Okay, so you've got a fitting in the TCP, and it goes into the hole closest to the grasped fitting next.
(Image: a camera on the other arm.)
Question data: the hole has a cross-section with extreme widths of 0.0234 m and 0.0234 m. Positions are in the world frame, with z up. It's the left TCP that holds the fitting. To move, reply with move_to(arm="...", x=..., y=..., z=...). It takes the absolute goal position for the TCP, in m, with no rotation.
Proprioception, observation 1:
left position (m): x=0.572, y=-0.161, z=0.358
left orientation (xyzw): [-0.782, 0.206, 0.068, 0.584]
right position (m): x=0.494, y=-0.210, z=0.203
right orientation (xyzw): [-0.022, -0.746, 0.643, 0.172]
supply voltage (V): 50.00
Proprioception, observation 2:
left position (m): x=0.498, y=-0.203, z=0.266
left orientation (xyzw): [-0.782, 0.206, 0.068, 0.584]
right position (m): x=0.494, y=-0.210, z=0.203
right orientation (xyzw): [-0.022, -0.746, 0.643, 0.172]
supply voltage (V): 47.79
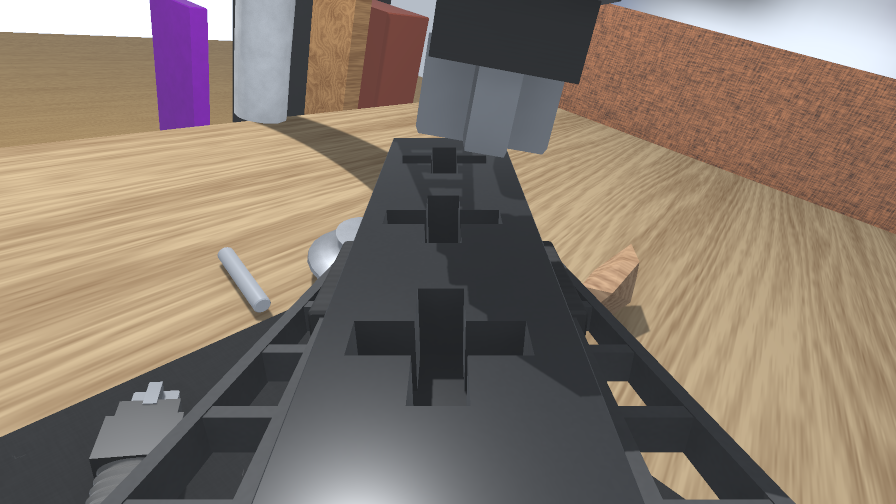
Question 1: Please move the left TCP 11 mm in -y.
move_to(arm="left", x=0.498, y=-0.214, z=0.266)
